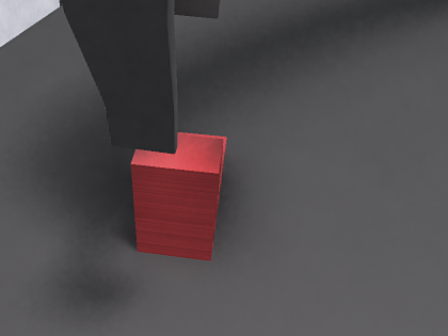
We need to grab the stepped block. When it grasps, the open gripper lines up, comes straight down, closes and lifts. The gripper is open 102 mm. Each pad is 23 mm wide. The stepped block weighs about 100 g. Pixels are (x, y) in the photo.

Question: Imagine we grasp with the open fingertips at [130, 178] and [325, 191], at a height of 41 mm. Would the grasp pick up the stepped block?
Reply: Yes
